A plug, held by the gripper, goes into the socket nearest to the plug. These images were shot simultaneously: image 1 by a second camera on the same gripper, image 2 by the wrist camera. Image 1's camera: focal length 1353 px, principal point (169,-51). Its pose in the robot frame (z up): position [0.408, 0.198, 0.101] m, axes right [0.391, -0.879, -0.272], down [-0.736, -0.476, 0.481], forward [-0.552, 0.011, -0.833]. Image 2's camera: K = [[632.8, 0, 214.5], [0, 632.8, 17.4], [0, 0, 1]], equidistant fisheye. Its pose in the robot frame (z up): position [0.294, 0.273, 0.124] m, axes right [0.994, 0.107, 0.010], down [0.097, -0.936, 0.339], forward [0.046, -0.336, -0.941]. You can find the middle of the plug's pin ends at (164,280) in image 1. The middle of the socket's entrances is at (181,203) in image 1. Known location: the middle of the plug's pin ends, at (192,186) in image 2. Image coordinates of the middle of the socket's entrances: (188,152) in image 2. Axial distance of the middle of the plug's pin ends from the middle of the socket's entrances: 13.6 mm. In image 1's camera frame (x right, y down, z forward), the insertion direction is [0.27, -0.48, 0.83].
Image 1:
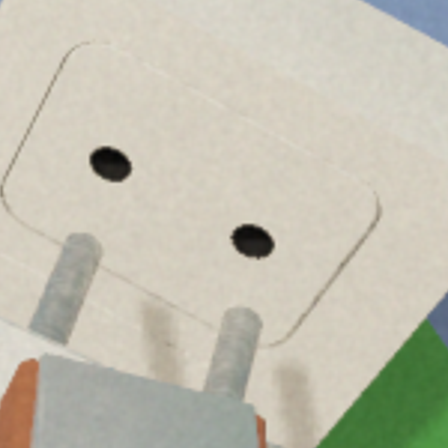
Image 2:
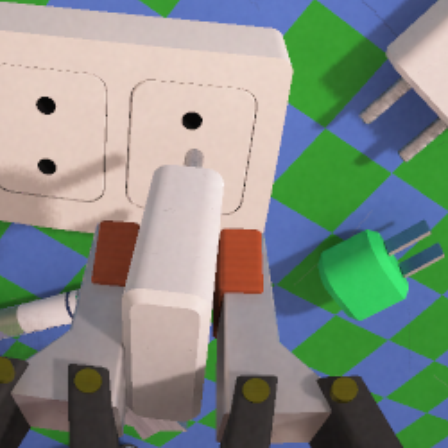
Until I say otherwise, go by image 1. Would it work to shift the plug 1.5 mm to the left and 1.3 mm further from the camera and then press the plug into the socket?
No. Swing the plug's back end 2° to the left and 4° nearer to the camera, pivoting on its leading end. Roll it 2° clockwise, as seen from its back end. Then make that move, and guide it straight in.
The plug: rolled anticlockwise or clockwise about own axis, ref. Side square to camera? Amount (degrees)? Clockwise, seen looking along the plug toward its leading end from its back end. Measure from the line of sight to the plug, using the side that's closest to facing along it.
Clockwise, 8°
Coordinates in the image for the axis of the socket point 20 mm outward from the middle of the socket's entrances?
(131,324)
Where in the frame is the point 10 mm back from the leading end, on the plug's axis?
(140,353)
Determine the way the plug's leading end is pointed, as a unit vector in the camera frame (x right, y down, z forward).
[0.25, -0.56, 0.79]
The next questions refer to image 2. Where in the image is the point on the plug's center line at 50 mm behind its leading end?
(166,347)
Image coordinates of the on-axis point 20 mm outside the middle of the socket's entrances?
(186,196)
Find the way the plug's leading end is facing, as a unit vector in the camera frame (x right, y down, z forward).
[0.07, -0.38, 0.92]
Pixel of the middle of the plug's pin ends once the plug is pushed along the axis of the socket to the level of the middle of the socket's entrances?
(193,157)
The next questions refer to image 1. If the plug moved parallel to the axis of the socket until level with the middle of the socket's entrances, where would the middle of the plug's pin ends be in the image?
(196,200)
